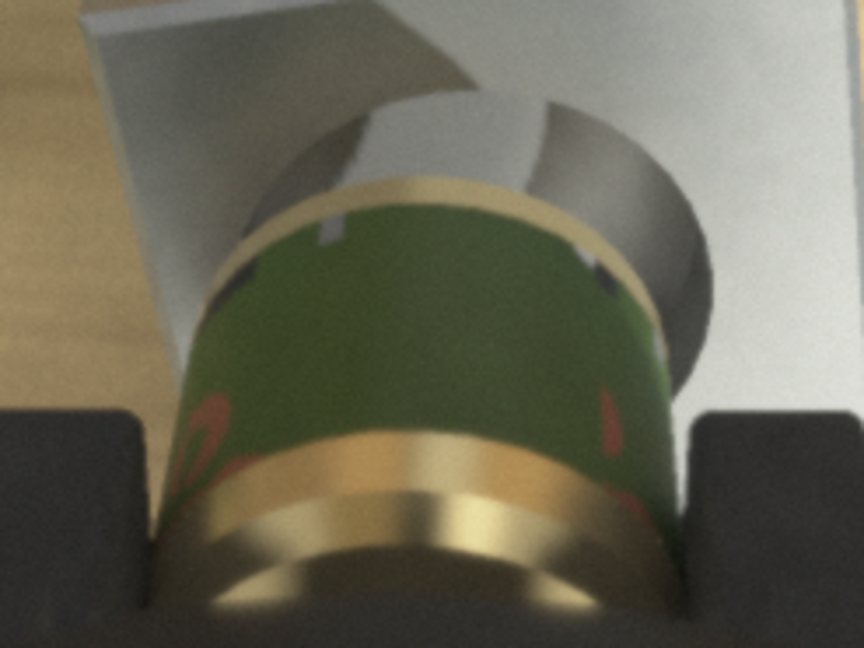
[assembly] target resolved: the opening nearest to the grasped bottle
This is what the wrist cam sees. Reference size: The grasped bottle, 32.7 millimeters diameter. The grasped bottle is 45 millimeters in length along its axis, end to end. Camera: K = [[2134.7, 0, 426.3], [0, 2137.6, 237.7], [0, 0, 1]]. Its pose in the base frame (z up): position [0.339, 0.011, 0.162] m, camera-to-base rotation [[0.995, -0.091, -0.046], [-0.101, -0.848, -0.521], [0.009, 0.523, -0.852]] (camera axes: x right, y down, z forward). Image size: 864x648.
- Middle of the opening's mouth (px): x=472, y=304
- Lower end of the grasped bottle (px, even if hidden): x=429, y=351
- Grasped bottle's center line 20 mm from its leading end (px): x=418, y=558
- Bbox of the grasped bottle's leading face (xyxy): [225, 183, 635, 501]
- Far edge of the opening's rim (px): x=477, y=495
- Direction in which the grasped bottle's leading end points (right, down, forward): [0.03, -0.60, 0.80]
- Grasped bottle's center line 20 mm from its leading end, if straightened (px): x=432, y=536
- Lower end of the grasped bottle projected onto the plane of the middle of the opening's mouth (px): x=428, y=315
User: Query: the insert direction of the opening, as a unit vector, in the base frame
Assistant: [0.00, 0.00, -1.00]
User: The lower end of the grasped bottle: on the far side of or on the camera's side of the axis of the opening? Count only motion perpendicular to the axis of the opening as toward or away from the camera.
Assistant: Far side
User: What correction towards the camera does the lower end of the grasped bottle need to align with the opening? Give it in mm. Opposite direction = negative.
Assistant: 0.8
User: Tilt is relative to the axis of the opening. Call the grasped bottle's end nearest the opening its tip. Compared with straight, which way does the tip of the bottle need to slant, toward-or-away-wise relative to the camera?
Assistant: Away from the camera
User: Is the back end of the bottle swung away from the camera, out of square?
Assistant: Yes
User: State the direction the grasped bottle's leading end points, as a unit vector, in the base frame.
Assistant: [0.05, 0.08, -1.00]
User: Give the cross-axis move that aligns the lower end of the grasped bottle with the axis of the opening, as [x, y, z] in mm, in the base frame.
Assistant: [3.2, 0.6, 0.0]
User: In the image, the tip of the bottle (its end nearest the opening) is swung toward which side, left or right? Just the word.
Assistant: right
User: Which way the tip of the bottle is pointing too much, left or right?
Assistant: It points too much to the right.
